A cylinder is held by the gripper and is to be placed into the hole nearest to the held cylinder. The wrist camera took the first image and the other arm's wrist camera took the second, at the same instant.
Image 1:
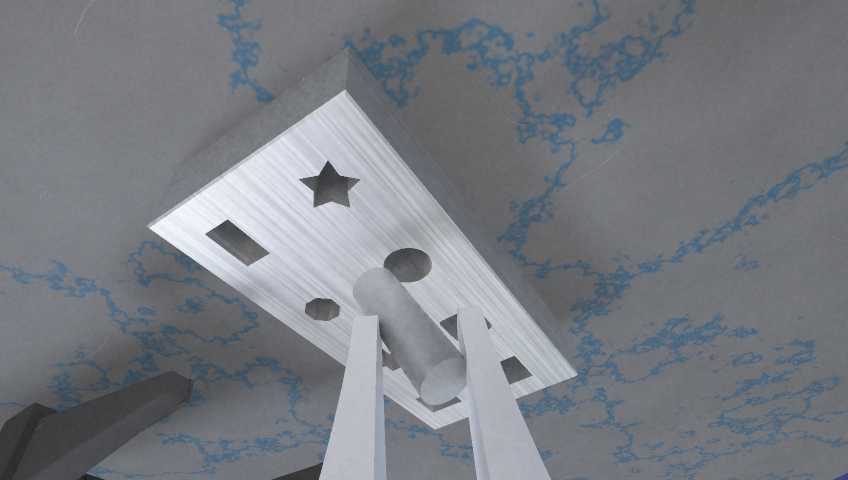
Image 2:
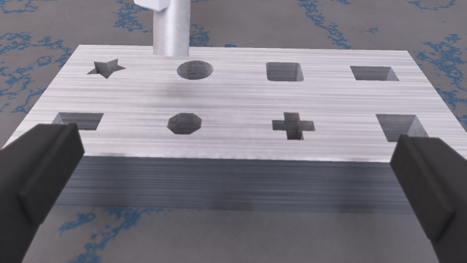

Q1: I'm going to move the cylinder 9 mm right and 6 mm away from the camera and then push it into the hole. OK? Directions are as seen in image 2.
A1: Not yet. Tilt the cylinder's back end 8 degrees left and 25 degrees towards the camera, pivoting on its tip. Then make that move, and slide it straight in.
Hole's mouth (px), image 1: [407, 265]
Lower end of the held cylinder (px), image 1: [374, 287]
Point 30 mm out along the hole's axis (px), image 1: [413, 342]
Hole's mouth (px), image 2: [195, 69]
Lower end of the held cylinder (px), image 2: [171, 55]
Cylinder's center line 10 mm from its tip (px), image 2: [171, 28]
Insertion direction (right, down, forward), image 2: [-0.01, 0.75, 0.67]
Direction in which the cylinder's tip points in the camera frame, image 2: [-0.07, 0.96, 0.27]
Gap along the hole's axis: 11 mm
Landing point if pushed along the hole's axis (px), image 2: [174, 79]
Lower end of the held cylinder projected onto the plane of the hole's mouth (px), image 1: [374, 261]

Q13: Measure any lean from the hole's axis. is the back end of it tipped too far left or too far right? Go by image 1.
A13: right

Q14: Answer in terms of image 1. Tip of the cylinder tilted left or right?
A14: Left
